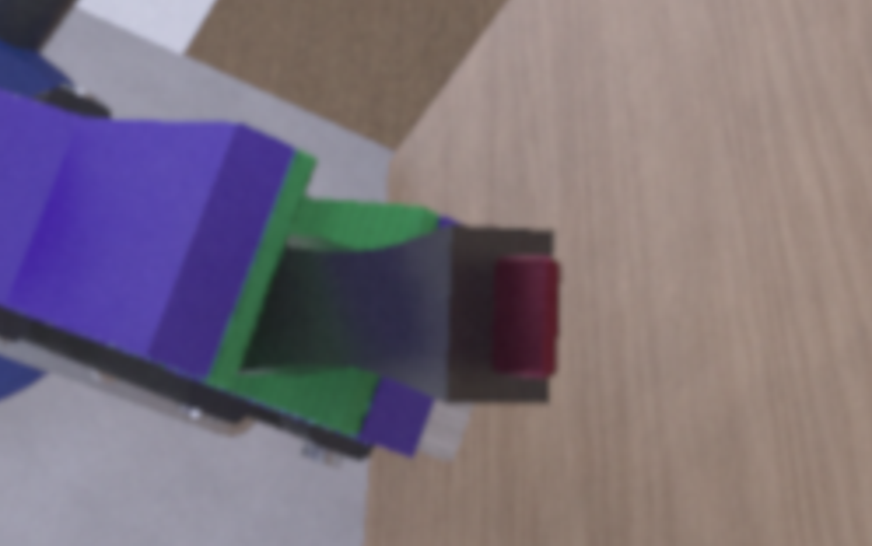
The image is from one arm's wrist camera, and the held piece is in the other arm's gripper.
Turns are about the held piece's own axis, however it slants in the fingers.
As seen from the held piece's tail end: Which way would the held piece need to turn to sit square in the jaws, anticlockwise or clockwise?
Anticlockwise

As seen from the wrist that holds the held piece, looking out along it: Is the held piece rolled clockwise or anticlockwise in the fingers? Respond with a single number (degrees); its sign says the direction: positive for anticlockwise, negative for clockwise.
-19.2
